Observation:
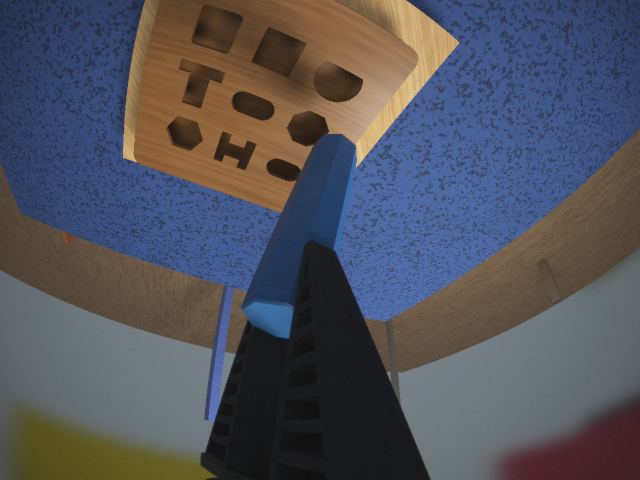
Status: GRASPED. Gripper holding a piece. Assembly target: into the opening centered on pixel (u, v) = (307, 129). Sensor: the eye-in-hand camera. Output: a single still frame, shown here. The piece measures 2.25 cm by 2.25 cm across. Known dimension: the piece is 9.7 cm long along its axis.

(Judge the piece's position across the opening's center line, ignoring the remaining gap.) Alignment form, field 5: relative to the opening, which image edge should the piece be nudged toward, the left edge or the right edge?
Left edge
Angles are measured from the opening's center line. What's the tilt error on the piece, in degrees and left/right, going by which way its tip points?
11.5° right
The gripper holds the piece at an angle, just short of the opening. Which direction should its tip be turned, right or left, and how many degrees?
Left, 11.5 degrees
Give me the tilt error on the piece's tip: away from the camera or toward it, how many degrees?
Away from the camera, 4.9°
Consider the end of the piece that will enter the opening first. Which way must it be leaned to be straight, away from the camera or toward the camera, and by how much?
Toward the camera, 4.9°
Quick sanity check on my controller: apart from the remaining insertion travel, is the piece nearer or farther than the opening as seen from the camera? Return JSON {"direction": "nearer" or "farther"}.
{"direction": "nearer"}
